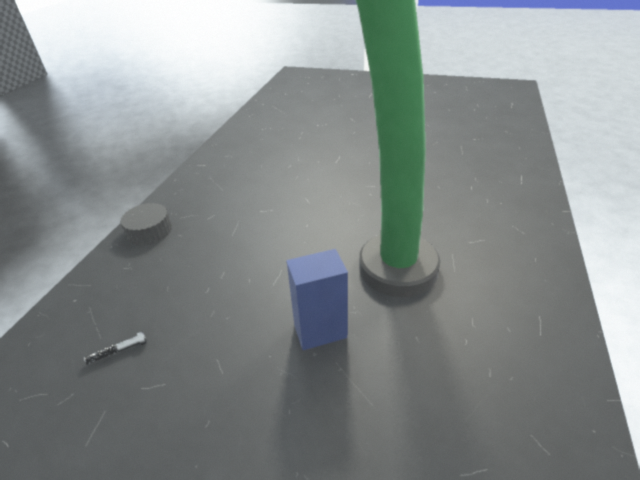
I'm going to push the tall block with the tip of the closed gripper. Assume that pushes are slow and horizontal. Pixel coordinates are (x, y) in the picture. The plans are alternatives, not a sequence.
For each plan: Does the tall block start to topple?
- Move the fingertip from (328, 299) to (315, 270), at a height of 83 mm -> Yes.
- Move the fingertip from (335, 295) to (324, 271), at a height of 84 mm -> Yes.
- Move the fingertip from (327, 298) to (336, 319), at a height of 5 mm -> No.
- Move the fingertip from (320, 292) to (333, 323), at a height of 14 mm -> No.
